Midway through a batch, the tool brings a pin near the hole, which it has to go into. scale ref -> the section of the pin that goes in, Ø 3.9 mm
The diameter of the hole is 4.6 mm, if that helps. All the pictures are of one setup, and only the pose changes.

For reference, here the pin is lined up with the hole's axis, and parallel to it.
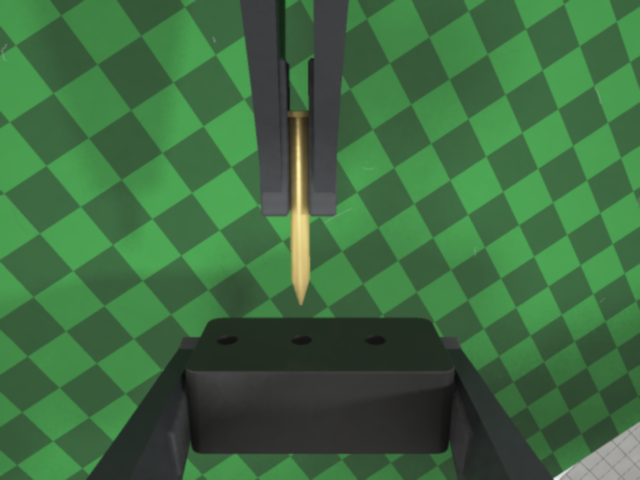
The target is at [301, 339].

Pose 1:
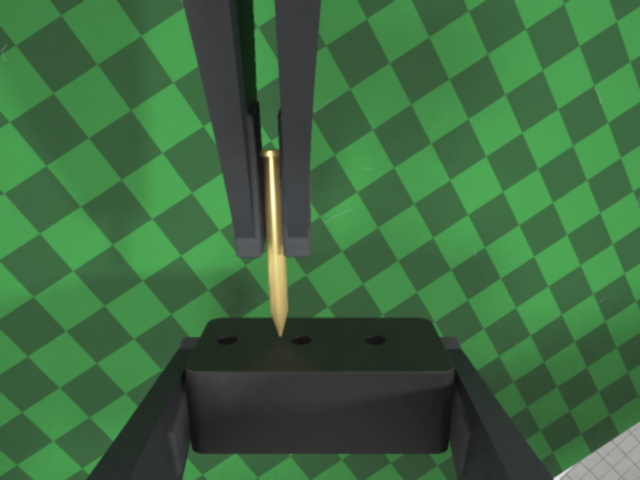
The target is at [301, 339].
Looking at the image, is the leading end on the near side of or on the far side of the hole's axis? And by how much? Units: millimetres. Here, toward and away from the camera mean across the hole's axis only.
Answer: far side, 1.0 mm
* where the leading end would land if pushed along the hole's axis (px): [280, 338]

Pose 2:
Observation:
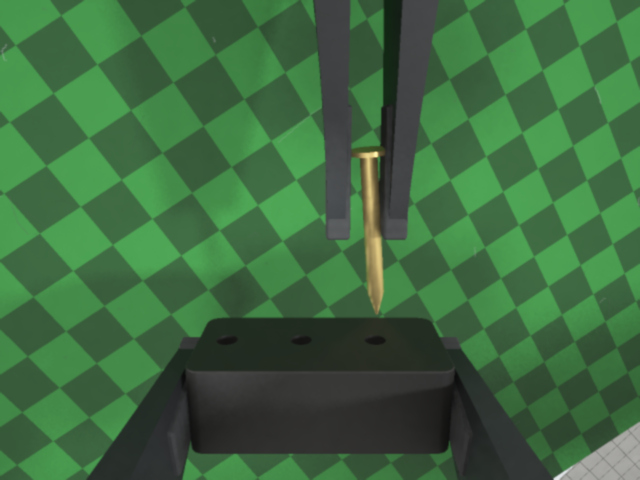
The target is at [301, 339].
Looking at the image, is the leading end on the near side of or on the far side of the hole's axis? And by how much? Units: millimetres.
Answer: far side, 14.4 mm
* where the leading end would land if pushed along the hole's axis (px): [376, 314]

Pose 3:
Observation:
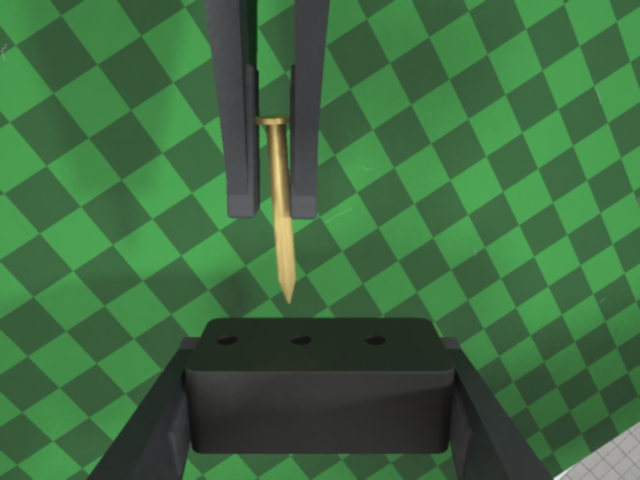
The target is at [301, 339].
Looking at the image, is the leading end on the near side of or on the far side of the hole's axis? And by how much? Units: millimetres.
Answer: far side, 3.2 mm
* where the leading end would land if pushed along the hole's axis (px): [289, 333]

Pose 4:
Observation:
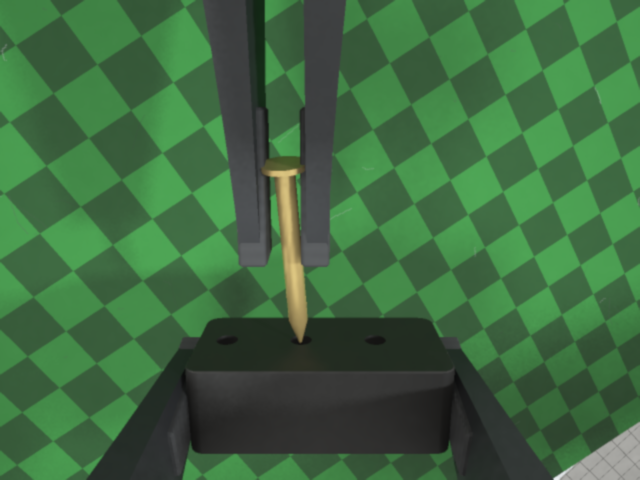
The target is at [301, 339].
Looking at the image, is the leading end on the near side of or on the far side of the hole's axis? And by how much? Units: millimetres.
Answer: near side, 1.1 mm
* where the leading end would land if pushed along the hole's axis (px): [300, 342]

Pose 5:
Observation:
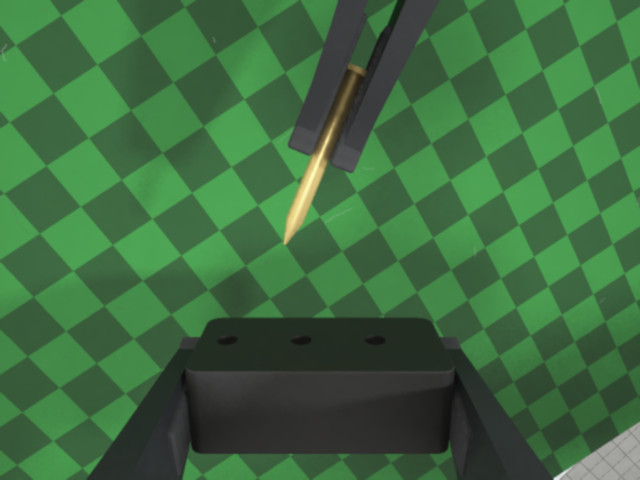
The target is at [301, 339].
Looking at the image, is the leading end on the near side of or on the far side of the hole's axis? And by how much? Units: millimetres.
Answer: far side, 7.6 mm
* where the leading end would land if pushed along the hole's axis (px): [286, 325]

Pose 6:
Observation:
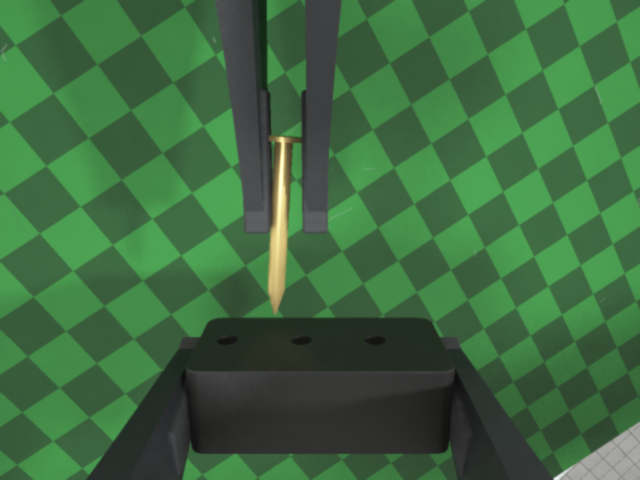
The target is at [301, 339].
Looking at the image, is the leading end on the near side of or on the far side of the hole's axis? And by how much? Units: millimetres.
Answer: far side, 7.5 mm
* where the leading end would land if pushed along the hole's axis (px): [275, 325]
